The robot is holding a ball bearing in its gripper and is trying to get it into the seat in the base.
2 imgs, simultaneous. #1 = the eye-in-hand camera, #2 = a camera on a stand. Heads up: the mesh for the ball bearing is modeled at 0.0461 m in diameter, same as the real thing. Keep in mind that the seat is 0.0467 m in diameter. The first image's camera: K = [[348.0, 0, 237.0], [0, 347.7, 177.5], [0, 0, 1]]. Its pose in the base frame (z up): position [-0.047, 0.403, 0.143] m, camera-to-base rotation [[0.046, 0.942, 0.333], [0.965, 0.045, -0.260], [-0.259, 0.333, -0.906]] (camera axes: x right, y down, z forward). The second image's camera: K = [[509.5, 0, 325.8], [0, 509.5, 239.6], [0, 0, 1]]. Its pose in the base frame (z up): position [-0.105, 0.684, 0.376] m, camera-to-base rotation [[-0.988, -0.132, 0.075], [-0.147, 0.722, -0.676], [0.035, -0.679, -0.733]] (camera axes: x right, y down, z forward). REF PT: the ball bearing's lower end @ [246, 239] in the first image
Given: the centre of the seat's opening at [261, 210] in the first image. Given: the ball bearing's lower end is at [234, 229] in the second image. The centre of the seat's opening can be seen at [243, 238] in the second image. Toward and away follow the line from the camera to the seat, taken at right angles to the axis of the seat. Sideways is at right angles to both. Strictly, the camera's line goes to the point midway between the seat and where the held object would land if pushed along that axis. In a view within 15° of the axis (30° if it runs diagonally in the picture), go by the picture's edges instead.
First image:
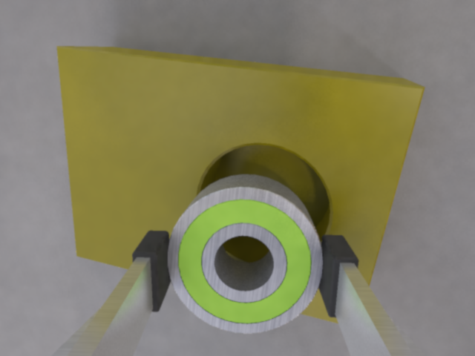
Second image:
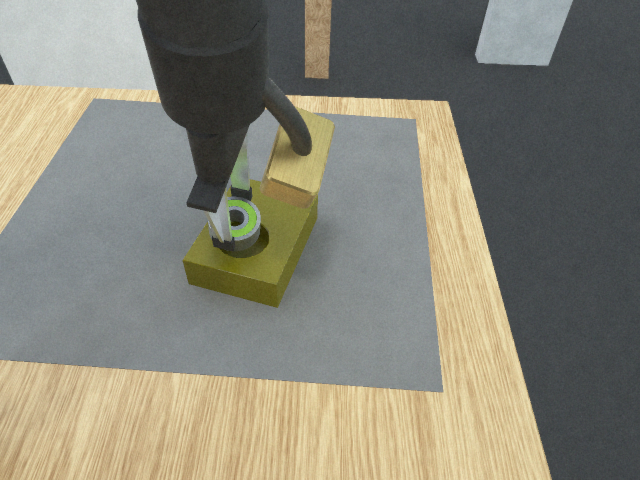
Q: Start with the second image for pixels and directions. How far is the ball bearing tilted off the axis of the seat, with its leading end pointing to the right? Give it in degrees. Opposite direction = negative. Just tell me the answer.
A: -4
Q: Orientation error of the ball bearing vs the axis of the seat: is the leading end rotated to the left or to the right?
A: Left
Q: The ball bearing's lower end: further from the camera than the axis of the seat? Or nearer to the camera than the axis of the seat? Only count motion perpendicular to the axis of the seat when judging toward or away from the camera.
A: Further
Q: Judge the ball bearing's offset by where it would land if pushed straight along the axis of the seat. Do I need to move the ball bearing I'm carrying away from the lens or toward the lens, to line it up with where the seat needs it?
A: I need to move it toward the lens.
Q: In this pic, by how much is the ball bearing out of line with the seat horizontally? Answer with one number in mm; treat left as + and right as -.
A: +6.8 mm
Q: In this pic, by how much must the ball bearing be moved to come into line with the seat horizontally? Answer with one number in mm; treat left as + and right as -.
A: -6.8 mm
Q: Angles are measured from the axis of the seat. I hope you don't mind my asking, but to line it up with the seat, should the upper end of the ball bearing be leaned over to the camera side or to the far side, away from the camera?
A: Far side
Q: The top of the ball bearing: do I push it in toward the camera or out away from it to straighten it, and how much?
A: Out away from the camera, 13 degrees
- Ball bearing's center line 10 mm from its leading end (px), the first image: [245, 251]
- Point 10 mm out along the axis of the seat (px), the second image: [242, 230]
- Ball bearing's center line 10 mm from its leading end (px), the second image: [234, 223]
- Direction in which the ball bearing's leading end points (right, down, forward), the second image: [-0.15, 0.50, 0.85]
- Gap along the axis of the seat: 0.56 cm
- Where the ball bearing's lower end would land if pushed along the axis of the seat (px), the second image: [235, 233]
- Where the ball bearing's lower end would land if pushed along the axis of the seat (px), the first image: [250, 231]
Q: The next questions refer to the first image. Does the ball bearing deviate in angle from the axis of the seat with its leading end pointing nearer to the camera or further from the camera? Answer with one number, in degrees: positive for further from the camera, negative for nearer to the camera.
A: +12
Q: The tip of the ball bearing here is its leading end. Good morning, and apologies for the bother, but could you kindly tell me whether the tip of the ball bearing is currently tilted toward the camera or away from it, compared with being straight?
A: Away
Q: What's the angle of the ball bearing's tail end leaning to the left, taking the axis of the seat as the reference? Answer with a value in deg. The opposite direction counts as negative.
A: -7
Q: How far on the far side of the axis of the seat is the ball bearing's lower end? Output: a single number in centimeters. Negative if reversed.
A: +0.97
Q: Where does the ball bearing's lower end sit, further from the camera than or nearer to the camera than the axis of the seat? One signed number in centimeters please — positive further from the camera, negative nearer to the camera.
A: +0.97
